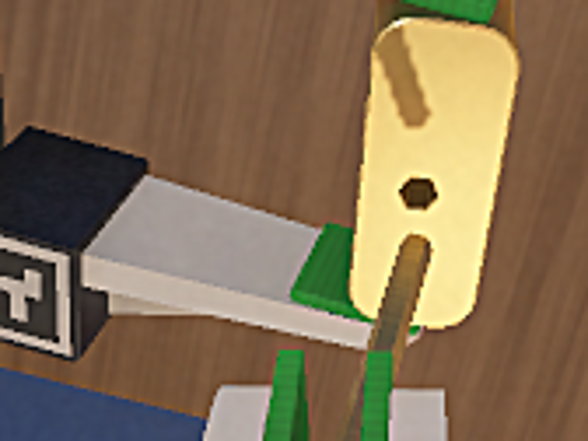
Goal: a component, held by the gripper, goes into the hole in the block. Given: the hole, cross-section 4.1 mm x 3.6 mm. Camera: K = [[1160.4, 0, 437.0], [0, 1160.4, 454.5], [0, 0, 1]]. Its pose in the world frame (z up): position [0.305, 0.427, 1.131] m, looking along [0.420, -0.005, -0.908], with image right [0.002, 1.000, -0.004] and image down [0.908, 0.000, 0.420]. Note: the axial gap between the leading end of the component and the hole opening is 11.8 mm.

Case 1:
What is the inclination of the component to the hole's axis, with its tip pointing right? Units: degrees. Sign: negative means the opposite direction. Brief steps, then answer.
Tip at [417, 245]
20 mm back along its center line: [374, 380]
If it were straight, that would be at [413, 375]
The difference has a component of 38.4 px left
At about 11.83 px/mm, that's 38.4 / 11.83 = 3.2 mm
Its rear end leans asin(3.2 / 20) = 9° that way, so its tip points right
Answer: 9

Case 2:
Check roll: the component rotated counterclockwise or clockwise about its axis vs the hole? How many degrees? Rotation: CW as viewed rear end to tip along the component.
Can't tell exactly from this view: probably between 26° clockwise and 4° counterclockwise. A closer look or another angle would help.

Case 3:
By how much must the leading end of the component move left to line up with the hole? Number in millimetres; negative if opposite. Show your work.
Tip at [417, 245], hole at [418, 194]
Gap along the axis ≈ 11.8 mm
Pushed straight in, it lands at [419, 183]
Its miss has a component of 0.2 px right
Scale that way ≈ 9.55 px/mm
Offset = 0.2 / 9.55 = 0.0 mm
Answer: 0.0

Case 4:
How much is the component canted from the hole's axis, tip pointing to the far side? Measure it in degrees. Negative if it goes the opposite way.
-3

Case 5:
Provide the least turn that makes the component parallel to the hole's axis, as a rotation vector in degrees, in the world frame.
[-9, -2, 3]

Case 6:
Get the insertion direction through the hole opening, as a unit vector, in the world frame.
[-0.31, 0.00, -0.95]

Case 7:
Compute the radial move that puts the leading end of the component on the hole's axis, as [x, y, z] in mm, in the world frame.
[1.2, -0.1, -0.4]

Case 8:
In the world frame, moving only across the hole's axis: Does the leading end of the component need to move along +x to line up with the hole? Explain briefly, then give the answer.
Move right ≈ 0.0 mm, along [0.04, 1.00, -0.01]
Move to the far side ≈ 1.2 mm, along [0.95, -0.04, -0.31]
x: 0.0 × 0.04 + 1.2 × 0.95 = 1.1 mm
Answer: Yes

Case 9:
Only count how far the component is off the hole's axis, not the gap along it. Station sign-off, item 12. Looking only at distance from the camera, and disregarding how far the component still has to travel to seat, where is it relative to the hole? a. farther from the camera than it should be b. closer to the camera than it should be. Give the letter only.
b

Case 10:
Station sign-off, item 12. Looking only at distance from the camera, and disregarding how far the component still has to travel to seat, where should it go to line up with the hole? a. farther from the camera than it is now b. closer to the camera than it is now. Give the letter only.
a
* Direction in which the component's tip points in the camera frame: [0.17, -0.70, 0.70]
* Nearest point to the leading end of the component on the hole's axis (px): [416, 256]
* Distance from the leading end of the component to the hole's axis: 1.2 mm
